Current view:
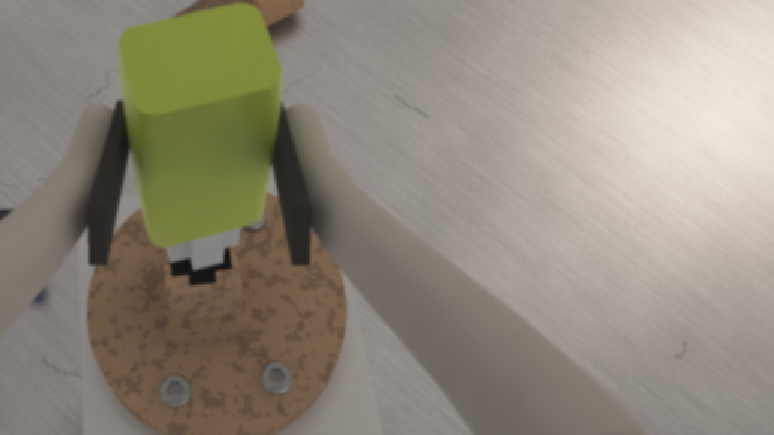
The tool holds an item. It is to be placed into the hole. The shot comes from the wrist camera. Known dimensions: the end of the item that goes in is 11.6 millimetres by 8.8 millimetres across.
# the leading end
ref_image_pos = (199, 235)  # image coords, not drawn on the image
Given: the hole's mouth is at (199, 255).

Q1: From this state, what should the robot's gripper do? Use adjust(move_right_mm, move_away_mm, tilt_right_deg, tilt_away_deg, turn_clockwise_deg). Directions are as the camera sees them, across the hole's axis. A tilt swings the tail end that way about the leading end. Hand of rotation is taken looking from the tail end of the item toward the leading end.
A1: adjust(-0.4, 6.3, -3, 2, 9)
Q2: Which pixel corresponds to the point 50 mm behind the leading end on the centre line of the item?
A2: (199, 79)
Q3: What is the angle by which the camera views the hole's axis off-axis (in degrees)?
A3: 21°
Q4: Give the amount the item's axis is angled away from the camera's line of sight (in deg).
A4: 21°
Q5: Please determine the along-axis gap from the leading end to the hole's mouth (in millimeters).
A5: 25 mm
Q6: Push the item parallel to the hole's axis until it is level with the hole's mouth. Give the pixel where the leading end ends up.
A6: (206, 287)
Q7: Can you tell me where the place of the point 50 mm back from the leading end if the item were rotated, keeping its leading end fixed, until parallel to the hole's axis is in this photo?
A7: (176, 69)
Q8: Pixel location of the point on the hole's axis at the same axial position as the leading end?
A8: (191, 200)
